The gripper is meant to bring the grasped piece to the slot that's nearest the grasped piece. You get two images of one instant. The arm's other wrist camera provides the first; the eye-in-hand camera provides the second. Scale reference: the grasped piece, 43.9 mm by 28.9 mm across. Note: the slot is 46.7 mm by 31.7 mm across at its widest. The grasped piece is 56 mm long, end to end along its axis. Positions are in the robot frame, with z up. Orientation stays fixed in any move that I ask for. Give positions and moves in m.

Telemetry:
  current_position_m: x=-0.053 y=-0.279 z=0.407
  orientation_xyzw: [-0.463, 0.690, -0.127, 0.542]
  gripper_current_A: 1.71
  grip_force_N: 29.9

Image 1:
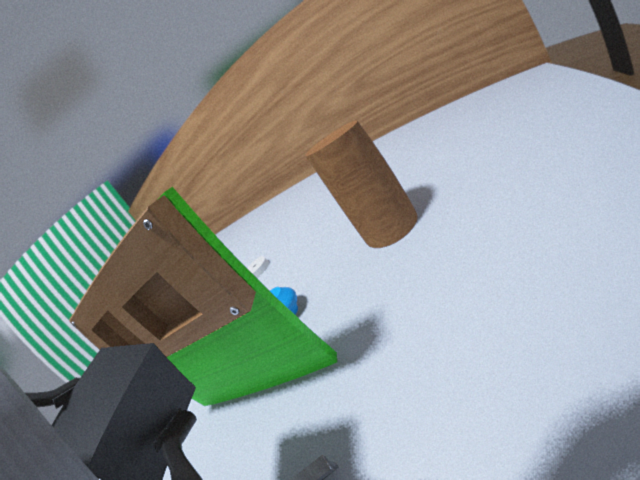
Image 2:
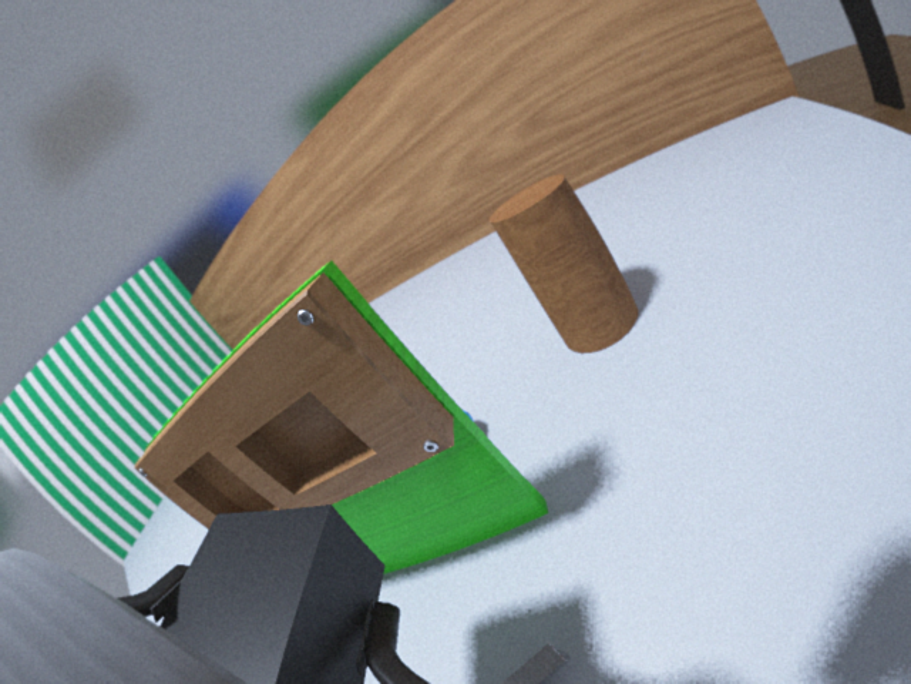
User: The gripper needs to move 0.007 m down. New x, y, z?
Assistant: x=-0.053 y=-0.279 z=0.400
